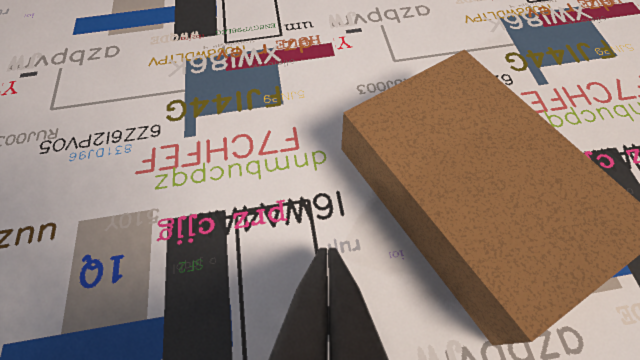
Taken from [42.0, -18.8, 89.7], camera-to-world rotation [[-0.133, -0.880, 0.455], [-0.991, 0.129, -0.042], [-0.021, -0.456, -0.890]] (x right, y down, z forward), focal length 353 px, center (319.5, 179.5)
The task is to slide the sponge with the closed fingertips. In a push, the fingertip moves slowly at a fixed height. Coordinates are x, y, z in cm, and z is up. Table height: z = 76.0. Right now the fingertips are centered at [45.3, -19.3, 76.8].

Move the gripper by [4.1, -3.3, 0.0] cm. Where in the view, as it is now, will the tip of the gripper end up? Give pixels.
[390, 153]

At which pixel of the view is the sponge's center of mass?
[477, 182]

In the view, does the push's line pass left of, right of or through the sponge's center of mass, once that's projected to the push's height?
Left of it

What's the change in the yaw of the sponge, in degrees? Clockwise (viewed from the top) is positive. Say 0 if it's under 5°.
16
